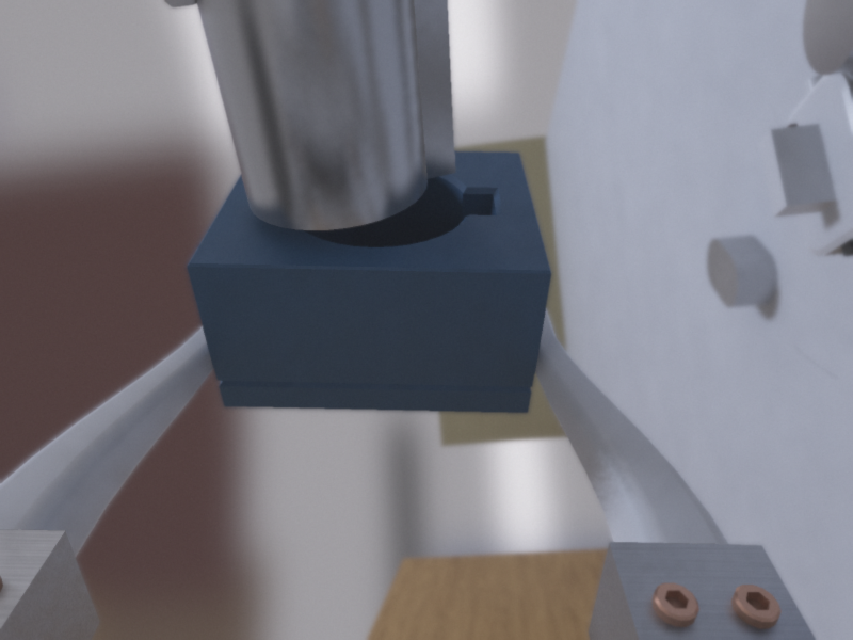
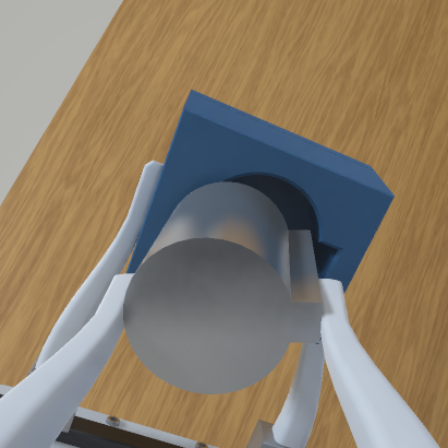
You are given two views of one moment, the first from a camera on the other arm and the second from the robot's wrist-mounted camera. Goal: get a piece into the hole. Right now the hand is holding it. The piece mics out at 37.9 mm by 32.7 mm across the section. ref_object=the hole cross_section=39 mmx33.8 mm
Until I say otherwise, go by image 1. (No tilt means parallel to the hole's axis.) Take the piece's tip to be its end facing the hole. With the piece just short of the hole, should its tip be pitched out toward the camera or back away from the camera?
Back away from the camera
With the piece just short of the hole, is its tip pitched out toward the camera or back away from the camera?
Out toward the camera
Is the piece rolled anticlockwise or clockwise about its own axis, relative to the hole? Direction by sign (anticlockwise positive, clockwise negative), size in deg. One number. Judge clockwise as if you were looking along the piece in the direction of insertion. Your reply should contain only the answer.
+22
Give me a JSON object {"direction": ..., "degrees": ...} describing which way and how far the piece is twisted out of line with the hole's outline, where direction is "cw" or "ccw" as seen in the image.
{"direction": "ccw", "degrees": 22}
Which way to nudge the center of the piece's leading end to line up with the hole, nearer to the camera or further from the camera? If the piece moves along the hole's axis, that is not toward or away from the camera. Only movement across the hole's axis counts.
Further
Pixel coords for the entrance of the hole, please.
[379, 198]
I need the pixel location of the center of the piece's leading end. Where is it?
[338, 188]
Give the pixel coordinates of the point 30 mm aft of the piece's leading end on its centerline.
[309, 8]
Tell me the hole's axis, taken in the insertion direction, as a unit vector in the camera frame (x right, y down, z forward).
[-0.02, 0.79, 0.62]
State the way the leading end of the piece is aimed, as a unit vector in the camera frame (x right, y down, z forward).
[0.07, 0.81, 0.59]
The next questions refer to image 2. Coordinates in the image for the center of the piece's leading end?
[227, 243]
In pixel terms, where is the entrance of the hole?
[257, 237]
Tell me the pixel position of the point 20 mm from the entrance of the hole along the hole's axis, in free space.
[260, 266]
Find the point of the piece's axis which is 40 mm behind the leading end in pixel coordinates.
[213, 301]
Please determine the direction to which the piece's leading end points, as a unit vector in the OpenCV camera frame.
[0.00, -0.39, 0.92]
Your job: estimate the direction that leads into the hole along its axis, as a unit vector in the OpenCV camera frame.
[-0.06, -0.45, 0.89]
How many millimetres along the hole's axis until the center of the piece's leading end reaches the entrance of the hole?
3.6 mm
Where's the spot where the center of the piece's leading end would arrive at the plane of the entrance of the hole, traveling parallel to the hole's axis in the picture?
[228, 239]
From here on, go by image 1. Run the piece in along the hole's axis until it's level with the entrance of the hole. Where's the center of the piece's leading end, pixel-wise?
[340, 205]
